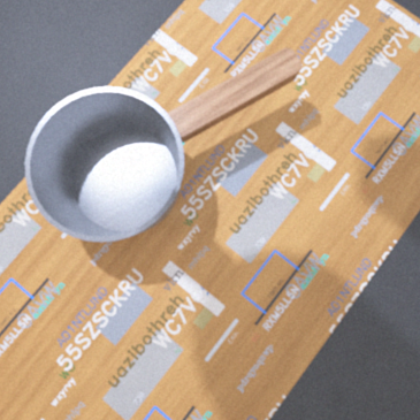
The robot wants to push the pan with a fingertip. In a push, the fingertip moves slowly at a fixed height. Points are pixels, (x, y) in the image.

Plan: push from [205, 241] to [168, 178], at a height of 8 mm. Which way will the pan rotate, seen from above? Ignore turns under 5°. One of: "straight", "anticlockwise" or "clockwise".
anticlockwise
